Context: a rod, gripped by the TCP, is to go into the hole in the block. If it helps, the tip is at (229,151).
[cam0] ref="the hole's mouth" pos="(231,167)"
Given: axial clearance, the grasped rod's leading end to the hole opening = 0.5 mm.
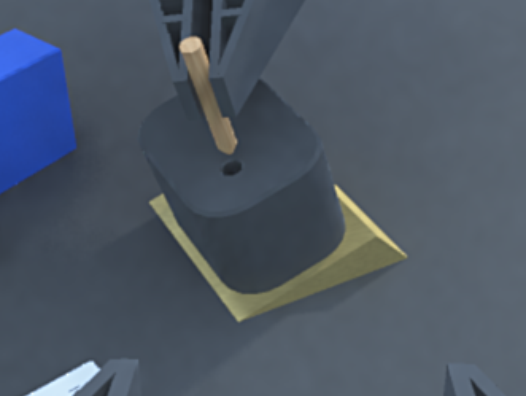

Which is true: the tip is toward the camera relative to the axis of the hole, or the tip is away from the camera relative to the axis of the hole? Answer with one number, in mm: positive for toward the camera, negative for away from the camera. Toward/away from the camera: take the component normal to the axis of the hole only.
-5.0

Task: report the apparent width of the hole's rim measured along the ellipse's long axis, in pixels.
21 px

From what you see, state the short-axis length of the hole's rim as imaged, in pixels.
14 px

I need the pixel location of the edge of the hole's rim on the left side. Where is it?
(221,171)

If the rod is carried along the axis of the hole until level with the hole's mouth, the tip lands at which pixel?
(230,153)

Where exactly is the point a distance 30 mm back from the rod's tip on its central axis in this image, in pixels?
(196,61)

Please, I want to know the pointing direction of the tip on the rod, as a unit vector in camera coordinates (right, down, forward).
[0.20, 0.56, 0.81]

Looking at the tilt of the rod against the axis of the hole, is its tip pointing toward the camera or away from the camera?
away
